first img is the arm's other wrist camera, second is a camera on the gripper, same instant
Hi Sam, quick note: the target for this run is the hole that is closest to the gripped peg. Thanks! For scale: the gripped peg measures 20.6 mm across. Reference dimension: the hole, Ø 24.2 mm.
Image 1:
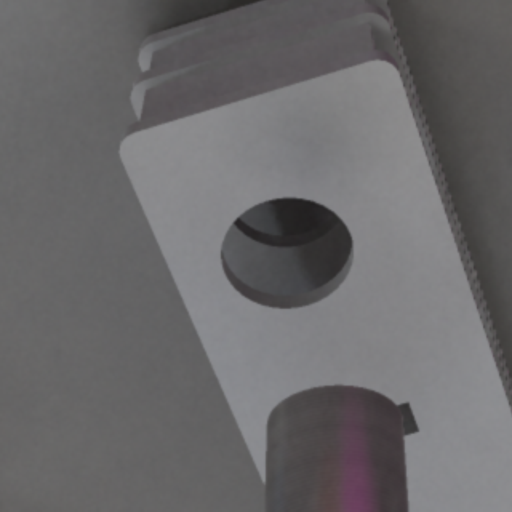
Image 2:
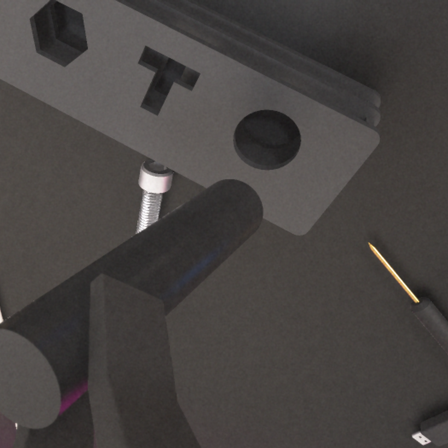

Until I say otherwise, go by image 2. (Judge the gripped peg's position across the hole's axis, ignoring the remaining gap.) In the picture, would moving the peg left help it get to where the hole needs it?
No

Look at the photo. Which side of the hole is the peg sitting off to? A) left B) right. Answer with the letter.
A

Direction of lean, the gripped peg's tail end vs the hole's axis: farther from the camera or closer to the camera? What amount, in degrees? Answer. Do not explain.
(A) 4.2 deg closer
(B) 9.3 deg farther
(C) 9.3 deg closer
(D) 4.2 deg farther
C

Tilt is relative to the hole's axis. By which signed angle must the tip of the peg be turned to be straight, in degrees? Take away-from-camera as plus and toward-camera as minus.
-9.3°

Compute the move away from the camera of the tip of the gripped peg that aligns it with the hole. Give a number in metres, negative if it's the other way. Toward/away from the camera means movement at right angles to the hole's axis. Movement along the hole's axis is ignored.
-0.0060

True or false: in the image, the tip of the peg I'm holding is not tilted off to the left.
True
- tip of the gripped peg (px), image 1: (335, 424)
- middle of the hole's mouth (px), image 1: (287, 254)
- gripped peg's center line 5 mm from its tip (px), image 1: (335, 455)
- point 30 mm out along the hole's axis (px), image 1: (290, 368)
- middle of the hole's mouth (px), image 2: (266, 140)
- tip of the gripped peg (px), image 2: (231, 209)
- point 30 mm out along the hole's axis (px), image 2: (252, 178)
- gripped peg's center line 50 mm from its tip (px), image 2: (162, 264)
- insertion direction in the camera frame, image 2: [0.39, -0.55, 0.74]
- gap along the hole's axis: 0.0431 m
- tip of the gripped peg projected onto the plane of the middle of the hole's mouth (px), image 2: (253, 152)
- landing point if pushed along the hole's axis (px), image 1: (324, 251)
